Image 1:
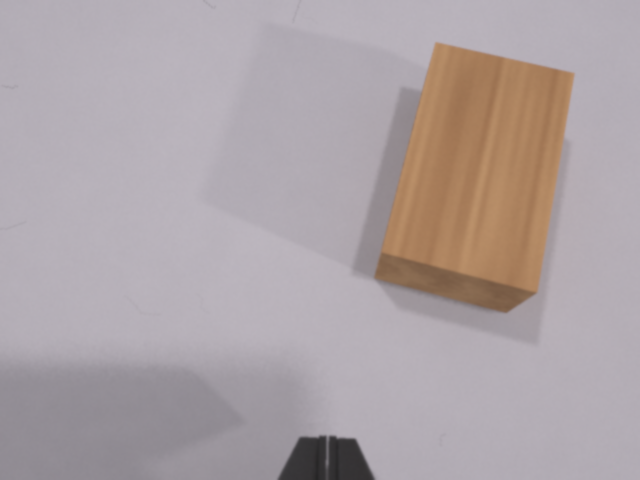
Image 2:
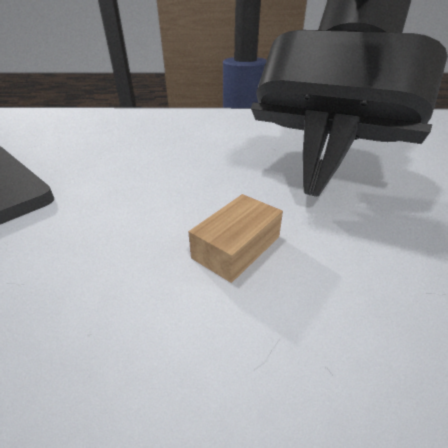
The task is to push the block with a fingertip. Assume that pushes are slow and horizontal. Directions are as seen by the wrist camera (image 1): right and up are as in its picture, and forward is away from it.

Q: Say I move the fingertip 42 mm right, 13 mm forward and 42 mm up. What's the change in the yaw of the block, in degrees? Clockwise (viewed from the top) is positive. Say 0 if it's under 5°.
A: -28

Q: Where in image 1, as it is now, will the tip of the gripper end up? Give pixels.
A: [533, 224]
